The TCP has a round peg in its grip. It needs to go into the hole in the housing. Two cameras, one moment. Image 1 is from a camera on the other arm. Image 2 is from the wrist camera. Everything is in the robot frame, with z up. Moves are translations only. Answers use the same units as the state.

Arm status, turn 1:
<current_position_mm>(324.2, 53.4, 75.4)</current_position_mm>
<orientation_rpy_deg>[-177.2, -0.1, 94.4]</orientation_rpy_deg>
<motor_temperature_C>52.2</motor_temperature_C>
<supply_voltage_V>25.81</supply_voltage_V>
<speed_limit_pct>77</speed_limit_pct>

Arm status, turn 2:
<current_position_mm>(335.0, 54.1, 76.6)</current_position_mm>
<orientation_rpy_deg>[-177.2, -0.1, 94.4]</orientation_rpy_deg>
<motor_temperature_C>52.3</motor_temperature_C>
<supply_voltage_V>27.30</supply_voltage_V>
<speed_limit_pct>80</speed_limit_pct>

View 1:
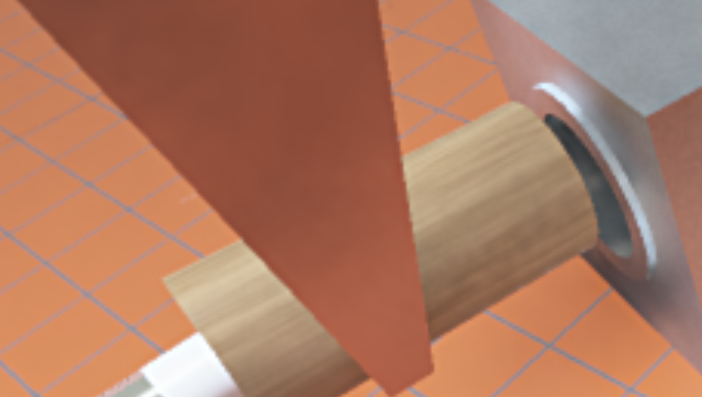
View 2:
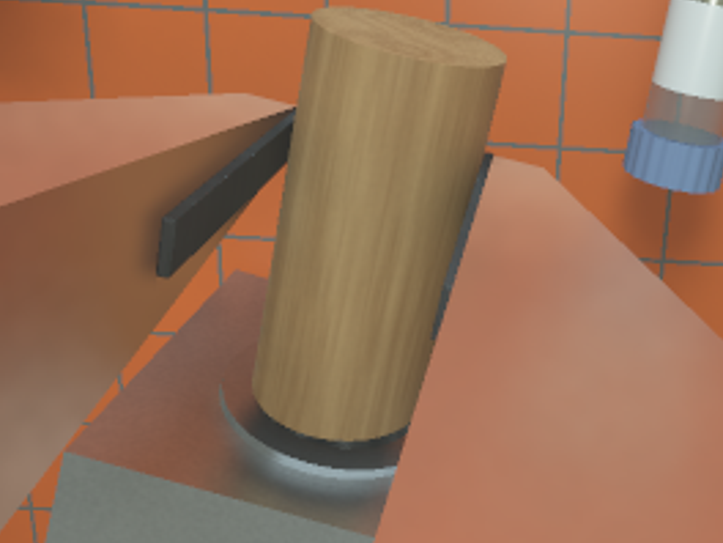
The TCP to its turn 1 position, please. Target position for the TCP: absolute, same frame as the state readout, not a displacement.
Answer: (324.2, 53.4, 75.4)

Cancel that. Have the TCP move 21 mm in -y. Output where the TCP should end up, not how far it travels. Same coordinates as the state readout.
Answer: (335.0, 33.1, 76.6)
